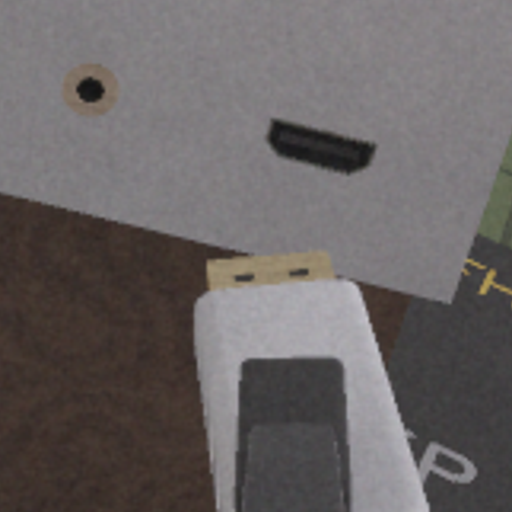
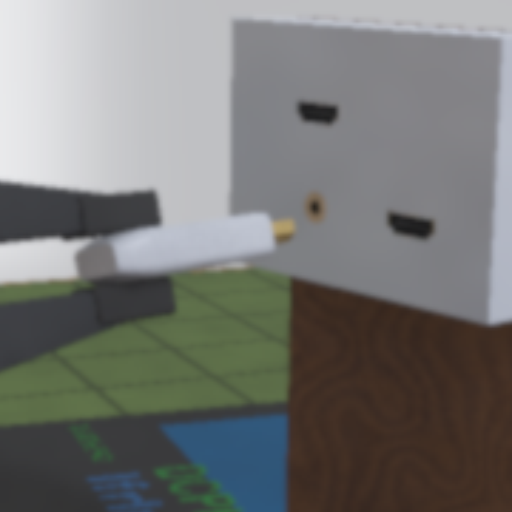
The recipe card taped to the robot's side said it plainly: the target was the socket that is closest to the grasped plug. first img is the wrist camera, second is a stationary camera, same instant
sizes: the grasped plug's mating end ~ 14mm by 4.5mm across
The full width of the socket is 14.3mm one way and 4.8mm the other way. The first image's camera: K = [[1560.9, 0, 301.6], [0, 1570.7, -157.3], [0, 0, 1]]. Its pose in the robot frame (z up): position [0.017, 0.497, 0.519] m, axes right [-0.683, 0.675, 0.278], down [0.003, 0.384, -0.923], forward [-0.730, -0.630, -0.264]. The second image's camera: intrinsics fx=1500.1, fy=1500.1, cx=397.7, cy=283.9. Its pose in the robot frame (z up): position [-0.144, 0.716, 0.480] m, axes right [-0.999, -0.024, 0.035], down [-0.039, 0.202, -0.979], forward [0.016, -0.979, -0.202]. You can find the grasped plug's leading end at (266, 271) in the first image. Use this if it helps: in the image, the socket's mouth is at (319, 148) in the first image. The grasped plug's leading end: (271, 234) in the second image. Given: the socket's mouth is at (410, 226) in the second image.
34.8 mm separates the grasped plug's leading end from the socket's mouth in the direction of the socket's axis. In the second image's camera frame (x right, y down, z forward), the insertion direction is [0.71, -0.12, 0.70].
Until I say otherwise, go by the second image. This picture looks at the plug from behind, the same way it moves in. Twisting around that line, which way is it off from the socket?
Counterclockwise.
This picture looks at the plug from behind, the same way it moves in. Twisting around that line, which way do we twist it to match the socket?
Clockwise.
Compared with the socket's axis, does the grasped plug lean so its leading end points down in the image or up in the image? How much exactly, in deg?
Up, 1.2°
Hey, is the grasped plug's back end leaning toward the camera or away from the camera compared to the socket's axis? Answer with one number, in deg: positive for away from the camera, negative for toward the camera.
-7.5
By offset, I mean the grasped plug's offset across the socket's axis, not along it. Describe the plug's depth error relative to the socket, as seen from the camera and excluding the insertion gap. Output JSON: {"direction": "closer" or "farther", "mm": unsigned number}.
{"direction": "farther", "mm": 7.2}
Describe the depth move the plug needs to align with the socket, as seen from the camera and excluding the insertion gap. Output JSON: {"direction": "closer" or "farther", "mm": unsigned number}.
{"direction": "closer", "mm": 7.2}
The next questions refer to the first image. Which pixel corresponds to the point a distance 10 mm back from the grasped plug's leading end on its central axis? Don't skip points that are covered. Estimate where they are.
(278, 323)
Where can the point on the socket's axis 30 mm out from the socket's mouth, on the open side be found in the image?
(326, 267)
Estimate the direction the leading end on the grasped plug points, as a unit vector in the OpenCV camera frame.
[-0.15, -0.30, 0.94]
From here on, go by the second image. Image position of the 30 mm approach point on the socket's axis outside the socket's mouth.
(311, 239)
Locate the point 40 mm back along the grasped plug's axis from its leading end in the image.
(132, 256)
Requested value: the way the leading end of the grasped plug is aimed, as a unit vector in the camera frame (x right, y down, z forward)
[0.61, -0.13, 0.78]
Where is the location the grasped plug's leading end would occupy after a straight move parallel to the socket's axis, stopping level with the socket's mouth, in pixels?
(387, 220)
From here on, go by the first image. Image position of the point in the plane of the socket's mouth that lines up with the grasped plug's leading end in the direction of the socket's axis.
(267, 132)
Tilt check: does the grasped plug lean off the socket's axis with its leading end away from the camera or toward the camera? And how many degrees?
Toward, 1.8°
